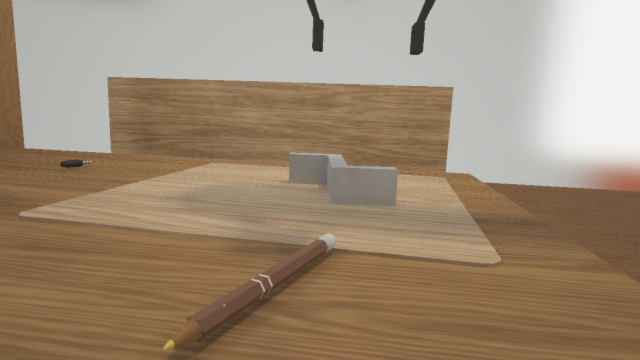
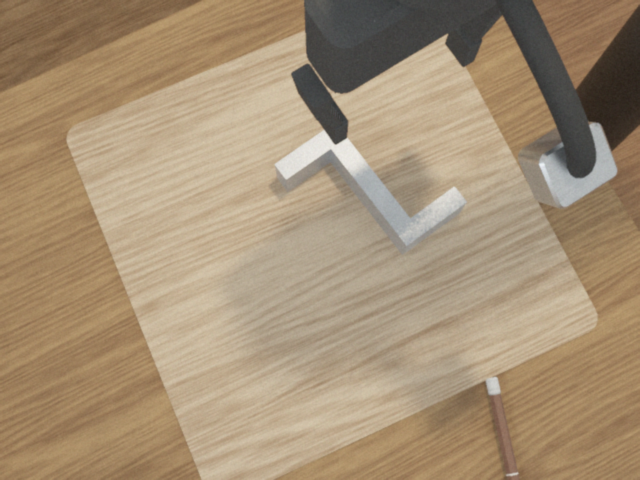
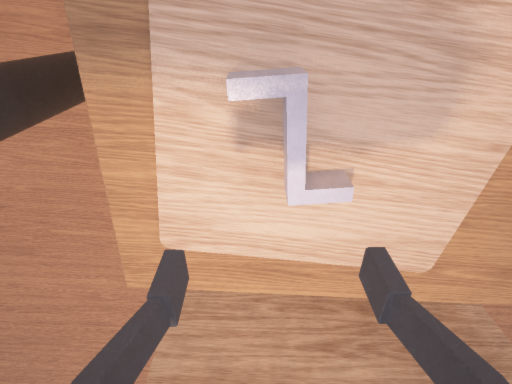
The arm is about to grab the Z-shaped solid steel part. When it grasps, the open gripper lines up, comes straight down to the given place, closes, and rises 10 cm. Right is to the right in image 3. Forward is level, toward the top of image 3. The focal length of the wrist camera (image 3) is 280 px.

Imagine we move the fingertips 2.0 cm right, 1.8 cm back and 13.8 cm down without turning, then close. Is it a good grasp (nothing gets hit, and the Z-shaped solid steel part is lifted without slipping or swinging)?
No
